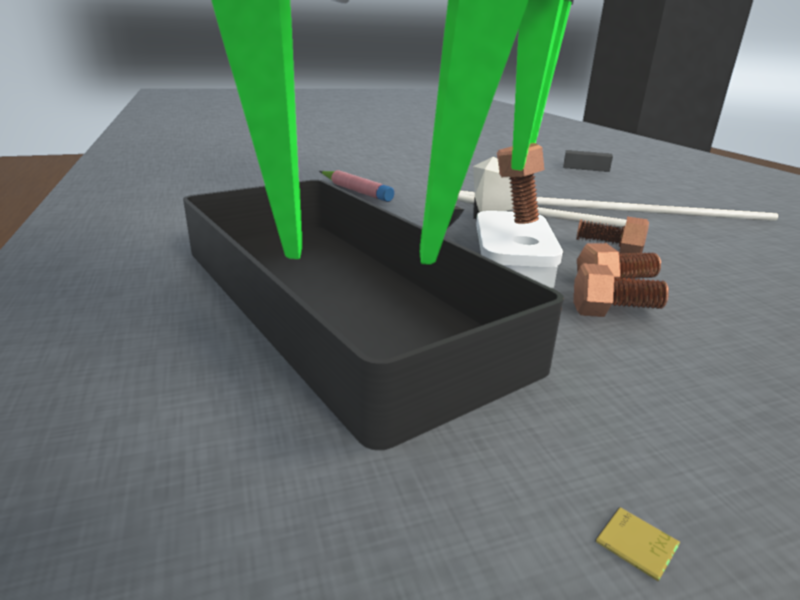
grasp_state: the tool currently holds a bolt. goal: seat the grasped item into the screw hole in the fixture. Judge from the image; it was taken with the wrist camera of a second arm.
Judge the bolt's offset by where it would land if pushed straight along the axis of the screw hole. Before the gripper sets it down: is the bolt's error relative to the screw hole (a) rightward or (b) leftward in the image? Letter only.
b
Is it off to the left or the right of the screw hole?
left
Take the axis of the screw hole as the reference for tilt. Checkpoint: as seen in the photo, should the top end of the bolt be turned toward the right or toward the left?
right
